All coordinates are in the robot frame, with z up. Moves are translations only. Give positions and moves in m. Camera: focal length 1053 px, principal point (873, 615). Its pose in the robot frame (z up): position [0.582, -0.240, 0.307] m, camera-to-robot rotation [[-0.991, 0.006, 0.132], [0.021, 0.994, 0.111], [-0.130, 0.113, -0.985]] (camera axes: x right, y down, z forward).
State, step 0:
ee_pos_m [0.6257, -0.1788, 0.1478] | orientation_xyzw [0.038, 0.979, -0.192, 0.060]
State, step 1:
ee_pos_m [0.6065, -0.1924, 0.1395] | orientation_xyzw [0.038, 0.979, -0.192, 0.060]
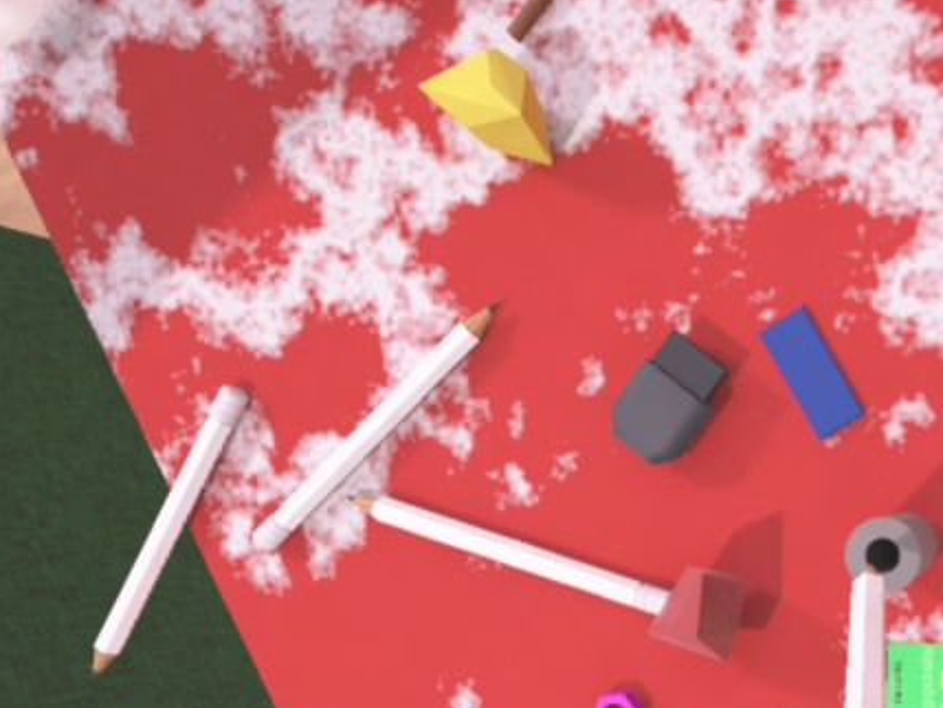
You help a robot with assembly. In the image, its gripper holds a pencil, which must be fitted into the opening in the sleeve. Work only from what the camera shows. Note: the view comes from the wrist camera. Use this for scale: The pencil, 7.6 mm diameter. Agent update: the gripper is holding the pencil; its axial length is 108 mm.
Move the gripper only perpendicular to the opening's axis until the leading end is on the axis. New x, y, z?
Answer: [0.6046, -0.1940, 0.1395]
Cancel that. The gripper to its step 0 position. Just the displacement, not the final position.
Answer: [0.0192, 0.0136, 0.0083]
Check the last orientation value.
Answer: [0.038, 0.979, -0.192, 0.060]
